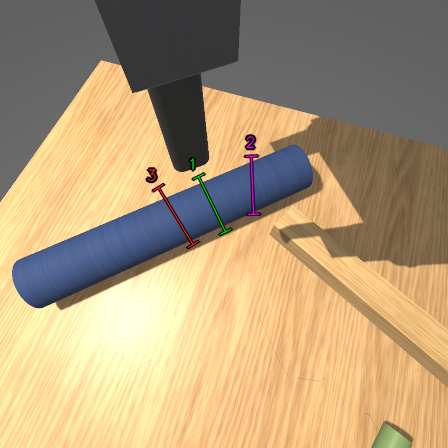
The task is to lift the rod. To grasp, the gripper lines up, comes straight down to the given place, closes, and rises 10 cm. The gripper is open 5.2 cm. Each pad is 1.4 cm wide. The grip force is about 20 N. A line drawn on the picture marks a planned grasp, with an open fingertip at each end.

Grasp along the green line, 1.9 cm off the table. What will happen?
It's held firmly, and lifts cleanly.
